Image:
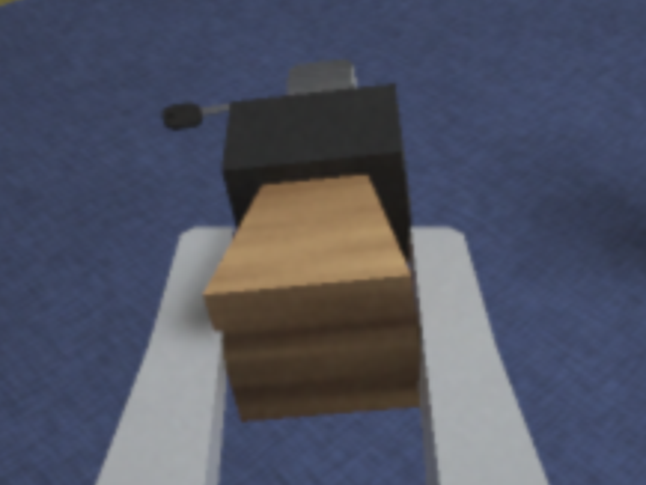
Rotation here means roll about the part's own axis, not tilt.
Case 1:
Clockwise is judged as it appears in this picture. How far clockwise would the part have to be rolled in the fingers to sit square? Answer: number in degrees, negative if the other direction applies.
8
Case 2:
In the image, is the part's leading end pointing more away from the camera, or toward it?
Away
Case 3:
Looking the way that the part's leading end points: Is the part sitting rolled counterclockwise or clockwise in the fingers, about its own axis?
Counterclockwise
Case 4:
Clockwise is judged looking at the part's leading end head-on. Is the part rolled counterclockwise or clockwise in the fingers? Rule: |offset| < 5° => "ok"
Clockwise
